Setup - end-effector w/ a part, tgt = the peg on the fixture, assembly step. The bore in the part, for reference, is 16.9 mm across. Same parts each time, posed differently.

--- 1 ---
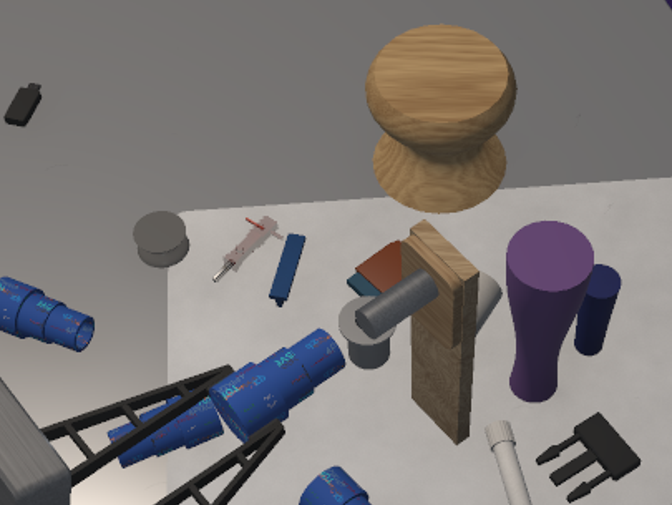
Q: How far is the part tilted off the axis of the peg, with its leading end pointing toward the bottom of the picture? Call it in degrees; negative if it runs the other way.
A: 0
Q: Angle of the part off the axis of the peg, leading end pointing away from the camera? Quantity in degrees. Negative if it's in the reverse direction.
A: 0
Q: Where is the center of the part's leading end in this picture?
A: (331, 348)

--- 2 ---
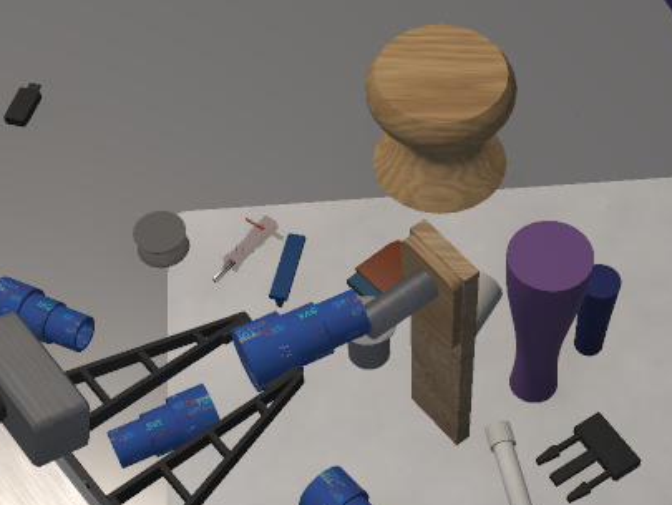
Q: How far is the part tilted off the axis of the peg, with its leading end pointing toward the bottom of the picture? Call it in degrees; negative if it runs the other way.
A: 10
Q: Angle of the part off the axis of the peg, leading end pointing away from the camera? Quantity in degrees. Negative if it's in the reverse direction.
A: -7
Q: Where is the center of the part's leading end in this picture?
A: (360, 311)
